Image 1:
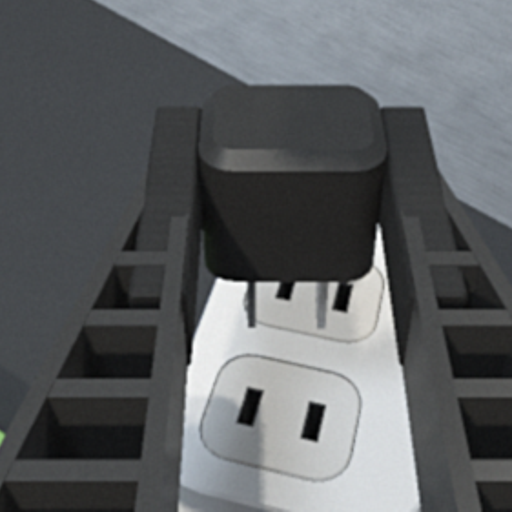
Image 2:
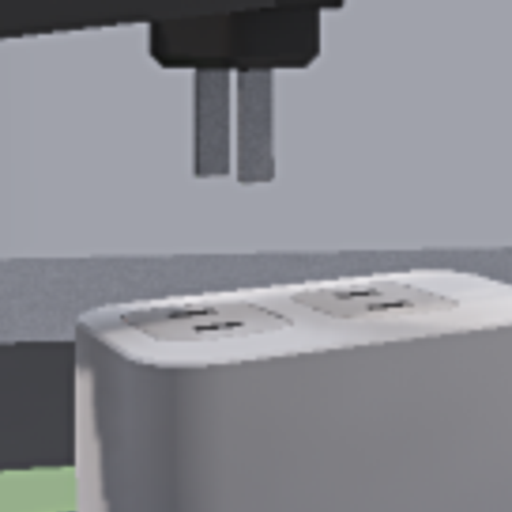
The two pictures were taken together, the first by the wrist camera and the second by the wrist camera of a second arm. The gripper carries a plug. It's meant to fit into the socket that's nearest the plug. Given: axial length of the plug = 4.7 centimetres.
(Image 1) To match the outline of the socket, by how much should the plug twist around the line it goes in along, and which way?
Clockwise, 15°.

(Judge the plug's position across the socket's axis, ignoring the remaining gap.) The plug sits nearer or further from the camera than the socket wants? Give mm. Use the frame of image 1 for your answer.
Further, 5.9 mm.
